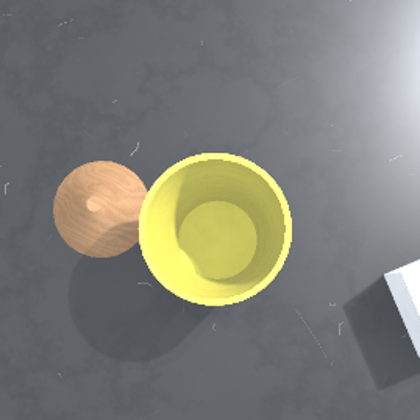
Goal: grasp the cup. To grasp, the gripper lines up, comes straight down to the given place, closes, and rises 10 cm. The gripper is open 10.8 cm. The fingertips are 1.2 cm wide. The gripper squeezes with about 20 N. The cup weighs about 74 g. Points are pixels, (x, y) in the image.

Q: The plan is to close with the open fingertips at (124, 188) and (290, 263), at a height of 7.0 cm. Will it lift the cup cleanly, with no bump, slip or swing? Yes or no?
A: Yes
